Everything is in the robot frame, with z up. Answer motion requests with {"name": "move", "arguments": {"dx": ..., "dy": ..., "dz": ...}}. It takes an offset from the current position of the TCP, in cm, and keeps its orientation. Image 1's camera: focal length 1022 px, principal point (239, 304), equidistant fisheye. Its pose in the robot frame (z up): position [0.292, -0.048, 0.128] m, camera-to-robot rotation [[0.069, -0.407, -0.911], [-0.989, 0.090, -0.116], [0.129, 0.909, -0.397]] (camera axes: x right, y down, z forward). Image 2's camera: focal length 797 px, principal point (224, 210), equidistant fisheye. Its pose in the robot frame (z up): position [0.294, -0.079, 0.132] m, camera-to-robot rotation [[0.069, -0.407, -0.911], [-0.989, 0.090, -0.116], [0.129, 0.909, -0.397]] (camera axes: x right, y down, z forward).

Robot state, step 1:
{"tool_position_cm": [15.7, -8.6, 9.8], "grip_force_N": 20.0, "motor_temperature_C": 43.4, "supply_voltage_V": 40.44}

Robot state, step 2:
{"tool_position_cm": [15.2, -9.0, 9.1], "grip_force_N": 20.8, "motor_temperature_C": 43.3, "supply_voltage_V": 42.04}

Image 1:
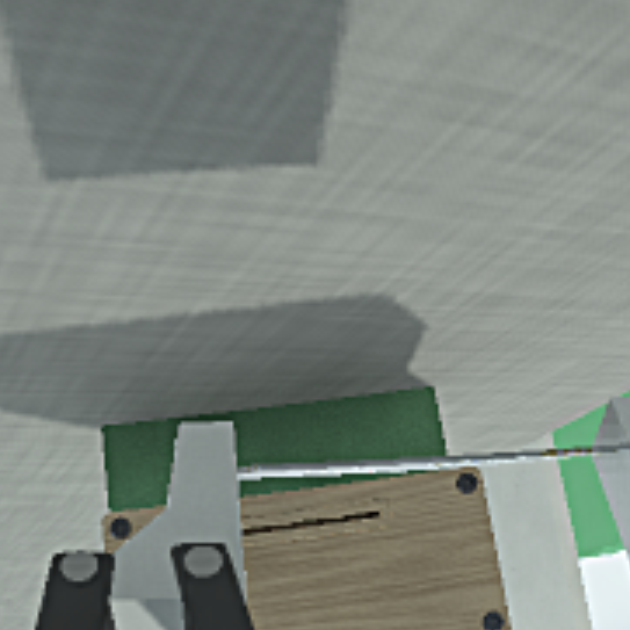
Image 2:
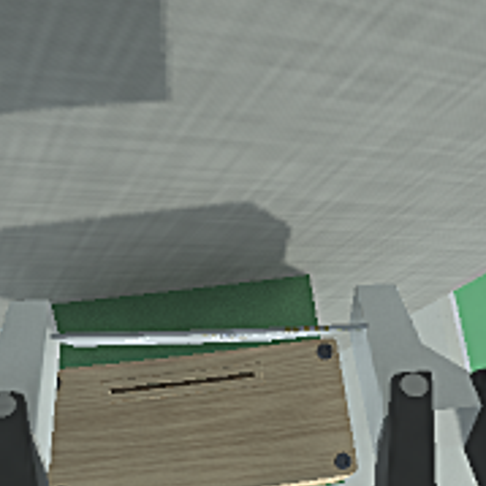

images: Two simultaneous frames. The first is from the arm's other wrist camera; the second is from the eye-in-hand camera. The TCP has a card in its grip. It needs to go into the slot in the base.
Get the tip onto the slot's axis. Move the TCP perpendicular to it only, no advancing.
{"name": "move", "arguments": {"dx": 0.0, "dy": 0.0, "dz": -0.6}}

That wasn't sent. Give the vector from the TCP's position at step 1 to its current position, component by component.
[-0.5, -0.4, -0.7]
